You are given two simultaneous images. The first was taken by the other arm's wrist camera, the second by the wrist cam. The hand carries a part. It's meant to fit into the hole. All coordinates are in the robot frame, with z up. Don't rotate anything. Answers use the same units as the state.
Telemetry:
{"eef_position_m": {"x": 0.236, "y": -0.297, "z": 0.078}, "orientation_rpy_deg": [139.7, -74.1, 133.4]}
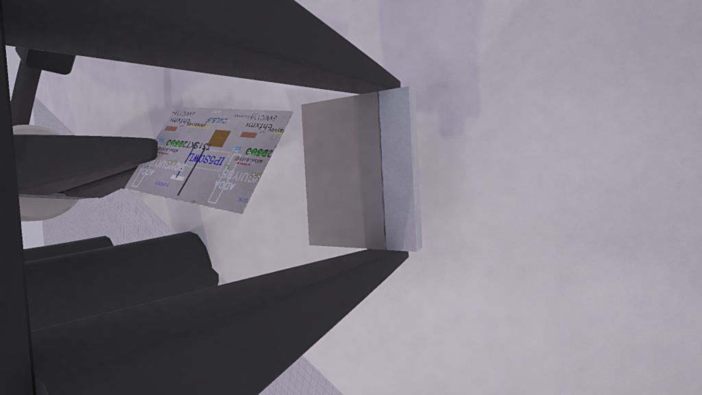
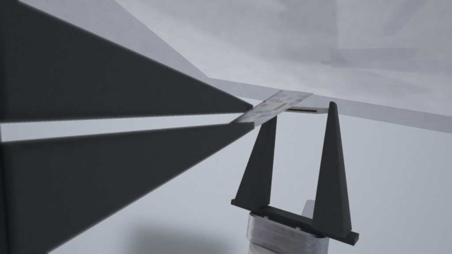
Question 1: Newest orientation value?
[139.7, -74.1, 133.4]
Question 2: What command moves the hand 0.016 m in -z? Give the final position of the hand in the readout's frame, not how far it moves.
{"x": 0.236, "y": -0.297, "z": 0.062}
